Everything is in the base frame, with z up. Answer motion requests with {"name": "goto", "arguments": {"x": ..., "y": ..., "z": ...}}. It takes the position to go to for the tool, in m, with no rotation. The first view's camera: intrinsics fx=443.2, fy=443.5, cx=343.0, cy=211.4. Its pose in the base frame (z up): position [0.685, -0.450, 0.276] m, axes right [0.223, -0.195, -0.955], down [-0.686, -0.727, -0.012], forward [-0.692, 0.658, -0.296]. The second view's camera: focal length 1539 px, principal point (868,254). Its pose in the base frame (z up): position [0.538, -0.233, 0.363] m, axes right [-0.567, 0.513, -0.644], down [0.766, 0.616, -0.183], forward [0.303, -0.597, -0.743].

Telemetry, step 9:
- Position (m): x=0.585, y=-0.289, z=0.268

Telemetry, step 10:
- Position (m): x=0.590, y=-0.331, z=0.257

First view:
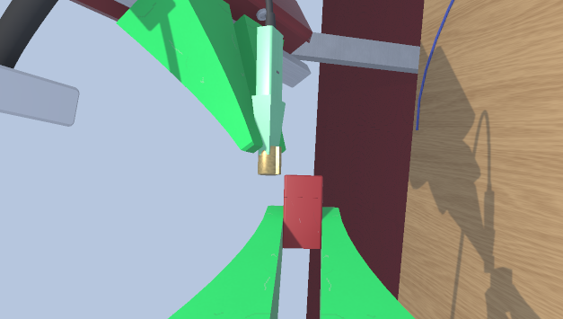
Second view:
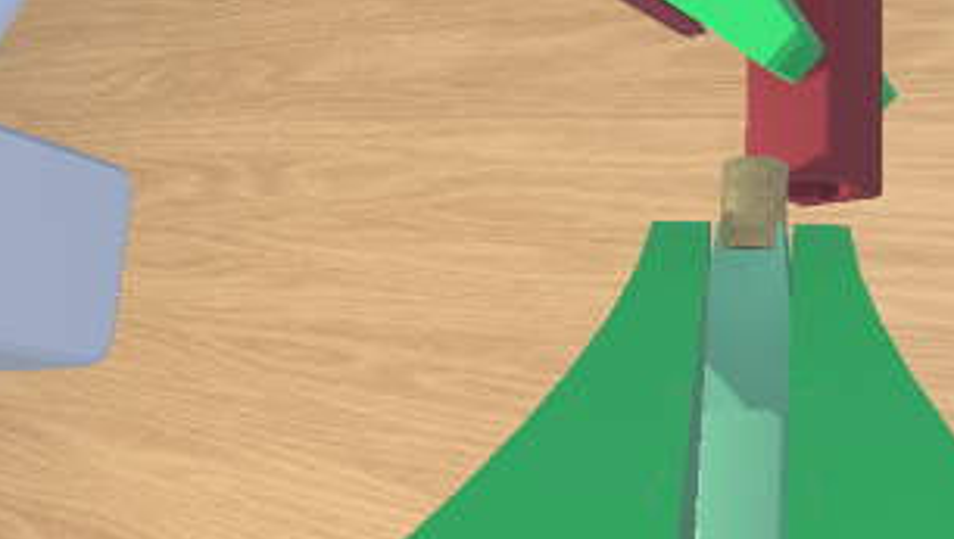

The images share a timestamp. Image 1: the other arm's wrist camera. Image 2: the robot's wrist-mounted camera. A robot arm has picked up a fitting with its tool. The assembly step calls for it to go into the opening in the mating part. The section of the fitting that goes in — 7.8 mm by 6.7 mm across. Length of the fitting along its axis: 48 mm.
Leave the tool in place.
{"name": "goto", "arguments": {"x": 0.590, "y": -0.331, "z": 0.257}}
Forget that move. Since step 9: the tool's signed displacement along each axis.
x=0.005, y=-0.042, z=-0.011
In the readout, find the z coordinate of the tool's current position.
0.257 m
